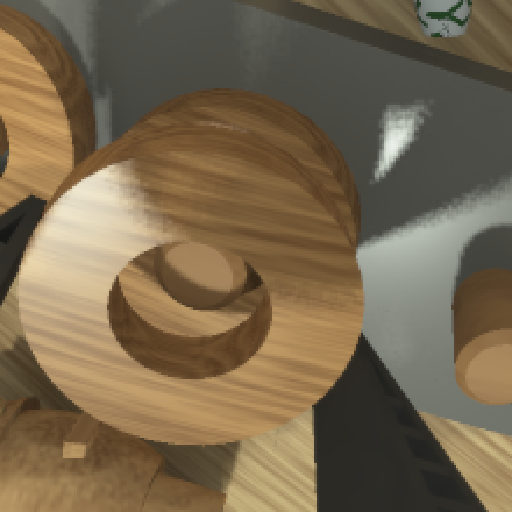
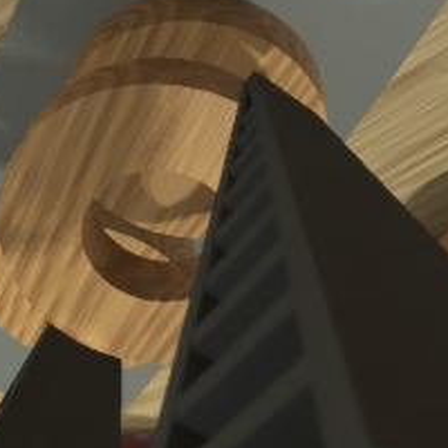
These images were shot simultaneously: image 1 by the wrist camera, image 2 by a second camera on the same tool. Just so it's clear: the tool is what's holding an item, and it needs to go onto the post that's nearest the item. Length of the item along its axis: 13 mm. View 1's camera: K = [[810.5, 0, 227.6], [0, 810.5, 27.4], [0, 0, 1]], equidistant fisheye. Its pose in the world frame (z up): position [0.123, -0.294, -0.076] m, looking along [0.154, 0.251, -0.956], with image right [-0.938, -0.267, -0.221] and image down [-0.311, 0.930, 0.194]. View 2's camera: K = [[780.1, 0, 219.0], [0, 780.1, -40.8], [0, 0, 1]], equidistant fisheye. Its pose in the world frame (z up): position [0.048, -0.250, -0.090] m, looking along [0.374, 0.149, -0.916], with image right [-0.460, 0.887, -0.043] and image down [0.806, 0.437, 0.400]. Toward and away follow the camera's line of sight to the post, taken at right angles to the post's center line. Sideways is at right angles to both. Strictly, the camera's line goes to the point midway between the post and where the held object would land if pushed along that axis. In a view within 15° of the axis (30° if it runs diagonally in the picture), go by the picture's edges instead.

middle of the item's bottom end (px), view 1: (193, 274)
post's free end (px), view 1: (196, 275)
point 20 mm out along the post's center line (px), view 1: (164, 333)
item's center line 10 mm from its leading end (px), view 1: (190, 304)
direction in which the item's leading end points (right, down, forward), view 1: [0.00, -0.19, 0.98]
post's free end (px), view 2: (186, 187)
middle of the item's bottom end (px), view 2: (164, 201)
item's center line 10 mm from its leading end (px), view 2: (160, 230)
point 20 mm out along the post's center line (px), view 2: (176, 264)
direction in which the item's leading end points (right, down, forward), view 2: [0.00, -0.19, 0.98]
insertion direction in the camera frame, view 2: [0.04, -0.40, 0.92]
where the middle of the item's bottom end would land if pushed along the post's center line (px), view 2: (168, 179)
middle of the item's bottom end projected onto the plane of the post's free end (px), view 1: (201, 258)
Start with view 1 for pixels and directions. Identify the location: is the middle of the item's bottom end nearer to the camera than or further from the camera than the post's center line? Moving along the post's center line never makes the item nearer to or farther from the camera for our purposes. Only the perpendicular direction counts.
nearer
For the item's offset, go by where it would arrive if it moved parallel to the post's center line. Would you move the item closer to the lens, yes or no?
No
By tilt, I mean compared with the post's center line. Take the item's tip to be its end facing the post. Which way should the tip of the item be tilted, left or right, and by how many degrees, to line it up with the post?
Right, 11 degrees
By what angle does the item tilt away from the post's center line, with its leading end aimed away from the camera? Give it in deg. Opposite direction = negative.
6
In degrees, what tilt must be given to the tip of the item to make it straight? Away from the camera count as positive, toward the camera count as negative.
-6°
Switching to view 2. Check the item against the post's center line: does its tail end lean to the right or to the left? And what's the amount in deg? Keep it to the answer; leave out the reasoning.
right, 1°
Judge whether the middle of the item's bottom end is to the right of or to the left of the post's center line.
left
